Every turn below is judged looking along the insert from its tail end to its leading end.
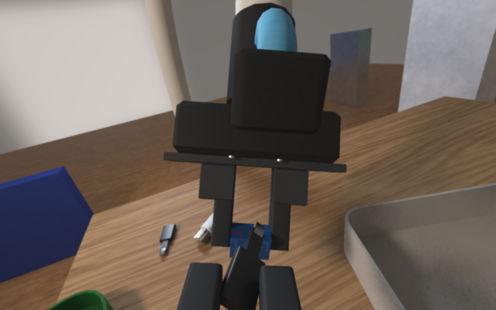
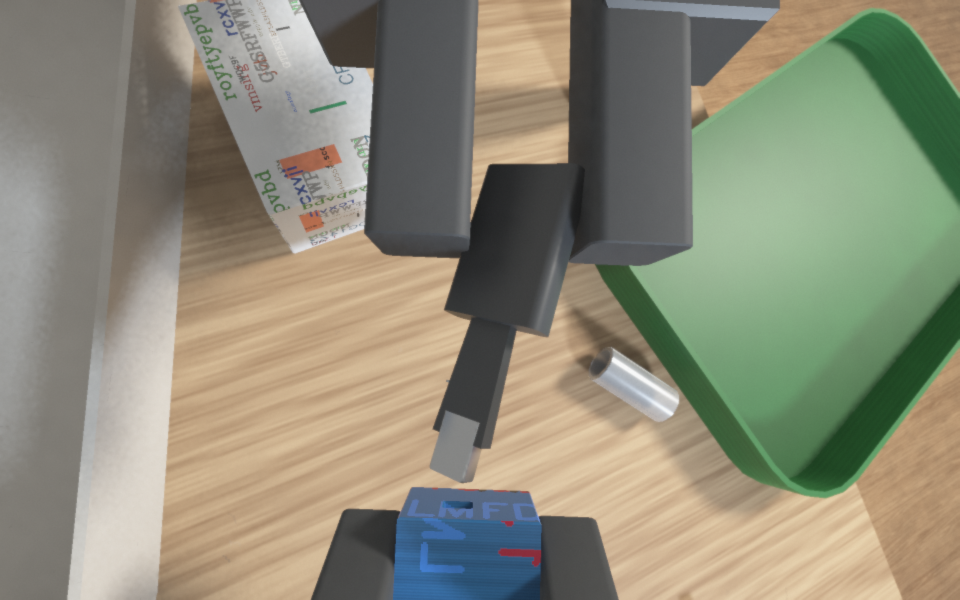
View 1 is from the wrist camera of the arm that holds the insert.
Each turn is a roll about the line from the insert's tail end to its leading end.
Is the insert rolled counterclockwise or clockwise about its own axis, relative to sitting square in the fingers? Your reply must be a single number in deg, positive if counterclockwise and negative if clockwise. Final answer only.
-31
